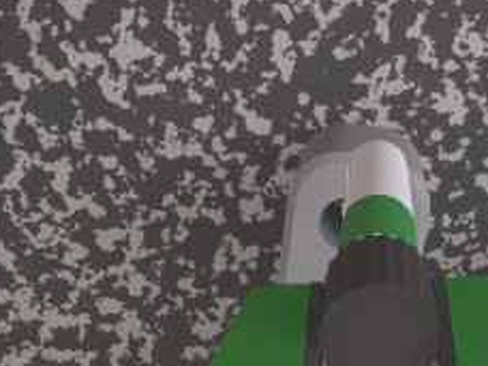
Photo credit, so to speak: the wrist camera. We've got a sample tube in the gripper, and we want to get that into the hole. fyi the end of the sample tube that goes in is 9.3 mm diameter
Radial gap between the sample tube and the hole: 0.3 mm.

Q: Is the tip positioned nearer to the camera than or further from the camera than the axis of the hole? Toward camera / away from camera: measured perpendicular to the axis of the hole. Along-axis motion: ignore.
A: nearer
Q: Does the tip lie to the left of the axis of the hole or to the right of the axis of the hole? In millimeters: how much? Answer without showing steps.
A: 4.5 mm right
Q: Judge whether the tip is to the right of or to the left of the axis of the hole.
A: right
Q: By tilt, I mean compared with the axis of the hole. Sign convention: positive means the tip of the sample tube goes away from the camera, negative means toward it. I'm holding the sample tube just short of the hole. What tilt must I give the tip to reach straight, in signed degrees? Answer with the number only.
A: 3
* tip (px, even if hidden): (377, 166)
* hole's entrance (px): (347, 224)
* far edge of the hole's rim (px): (346, 250)
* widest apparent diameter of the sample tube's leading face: 53 px
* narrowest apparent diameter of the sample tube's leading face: 49 px
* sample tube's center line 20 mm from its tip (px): (377, 217)
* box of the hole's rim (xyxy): [319, 197, 375, 250]
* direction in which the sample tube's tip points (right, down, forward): [-0.01, -0.28, 0.96]
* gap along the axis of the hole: 8.5 mm
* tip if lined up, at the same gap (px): (345, 242)
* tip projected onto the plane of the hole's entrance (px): (377, 152)
